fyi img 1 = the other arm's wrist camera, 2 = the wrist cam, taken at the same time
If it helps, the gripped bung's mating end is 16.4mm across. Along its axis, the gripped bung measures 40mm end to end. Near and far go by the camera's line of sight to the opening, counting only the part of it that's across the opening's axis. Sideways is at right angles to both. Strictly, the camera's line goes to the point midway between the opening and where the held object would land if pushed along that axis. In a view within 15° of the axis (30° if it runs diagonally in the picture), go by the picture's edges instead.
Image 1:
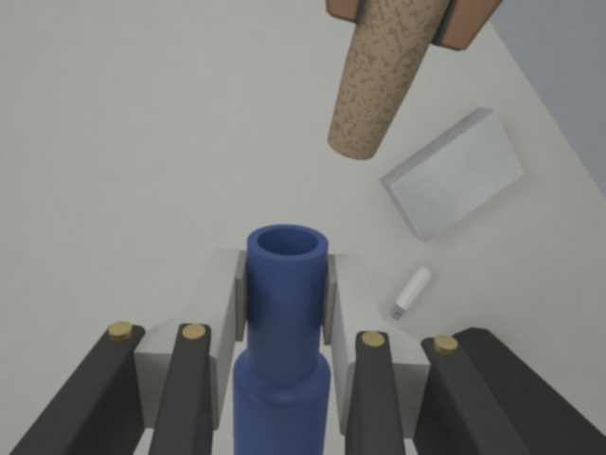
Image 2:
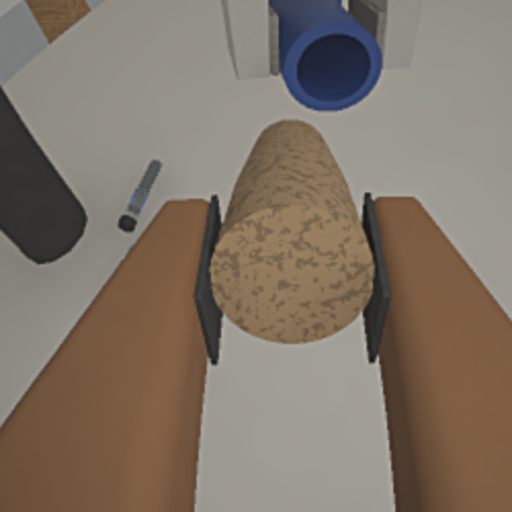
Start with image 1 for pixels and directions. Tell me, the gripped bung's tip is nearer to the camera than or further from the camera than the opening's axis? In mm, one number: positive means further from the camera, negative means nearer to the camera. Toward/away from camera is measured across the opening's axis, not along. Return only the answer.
4.5
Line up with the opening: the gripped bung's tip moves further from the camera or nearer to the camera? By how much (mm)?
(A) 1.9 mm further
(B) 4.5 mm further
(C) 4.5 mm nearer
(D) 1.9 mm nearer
C
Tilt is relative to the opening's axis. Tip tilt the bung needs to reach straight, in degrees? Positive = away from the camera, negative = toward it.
-16°
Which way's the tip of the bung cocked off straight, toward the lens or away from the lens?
Away
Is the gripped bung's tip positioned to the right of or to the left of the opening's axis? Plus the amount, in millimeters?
right, 15.2 mm
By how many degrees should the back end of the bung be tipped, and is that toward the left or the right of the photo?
12°, toward the left.
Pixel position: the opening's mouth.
[287, 240]
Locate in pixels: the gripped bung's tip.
[351, 145]
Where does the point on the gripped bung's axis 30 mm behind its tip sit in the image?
[394, 29]
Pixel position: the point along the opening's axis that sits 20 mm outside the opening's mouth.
[290, 172]
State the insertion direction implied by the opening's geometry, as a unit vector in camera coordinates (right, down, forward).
[-0.04, 0.91, 0.41]
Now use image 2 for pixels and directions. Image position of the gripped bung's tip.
[290, 154]
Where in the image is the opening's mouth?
[334, 68]
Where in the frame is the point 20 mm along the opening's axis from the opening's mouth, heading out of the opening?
[363, 111]
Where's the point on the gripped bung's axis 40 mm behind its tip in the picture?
[292, 278]
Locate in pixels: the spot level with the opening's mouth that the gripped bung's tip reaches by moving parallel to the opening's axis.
[265, 88]
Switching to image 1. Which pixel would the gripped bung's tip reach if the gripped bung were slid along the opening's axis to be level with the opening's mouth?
[342, 237]
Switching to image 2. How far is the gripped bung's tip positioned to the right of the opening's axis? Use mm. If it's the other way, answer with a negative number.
-15.5
